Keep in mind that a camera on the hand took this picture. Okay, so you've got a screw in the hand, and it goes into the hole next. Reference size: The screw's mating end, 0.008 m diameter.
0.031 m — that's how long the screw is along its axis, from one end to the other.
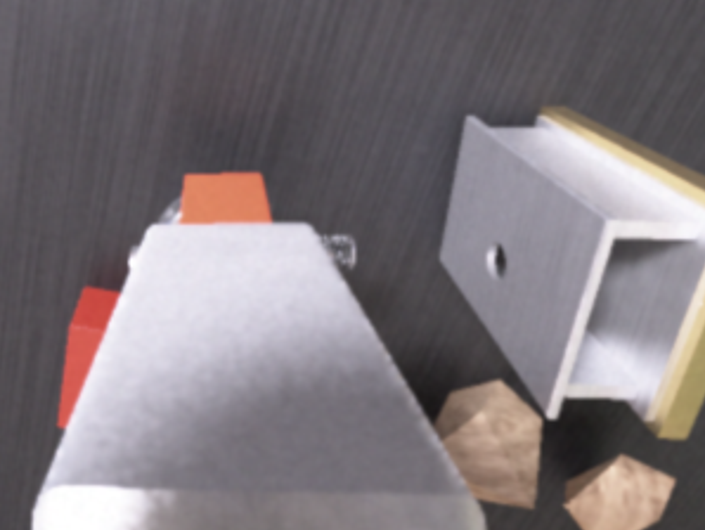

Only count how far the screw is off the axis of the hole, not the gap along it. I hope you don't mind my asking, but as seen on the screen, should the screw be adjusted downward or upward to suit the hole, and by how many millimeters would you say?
Downward, 1.5 mm

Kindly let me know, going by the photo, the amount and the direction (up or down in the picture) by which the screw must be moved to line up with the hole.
Down, 1.5 mm

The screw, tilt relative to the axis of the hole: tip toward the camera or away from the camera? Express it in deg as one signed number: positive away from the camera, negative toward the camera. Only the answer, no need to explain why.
0

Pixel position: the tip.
[350, 252]

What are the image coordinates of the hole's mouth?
[496, 261]

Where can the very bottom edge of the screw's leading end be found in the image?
[351, 270]

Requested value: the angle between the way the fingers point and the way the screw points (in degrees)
90

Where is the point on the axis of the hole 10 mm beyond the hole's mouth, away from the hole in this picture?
[449, 261]

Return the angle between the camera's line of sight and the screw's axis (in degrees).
77

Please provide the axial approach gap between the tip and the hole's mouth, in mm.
31.3

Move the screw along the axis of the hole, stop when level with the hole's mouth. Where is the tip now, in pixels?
[497, 255]
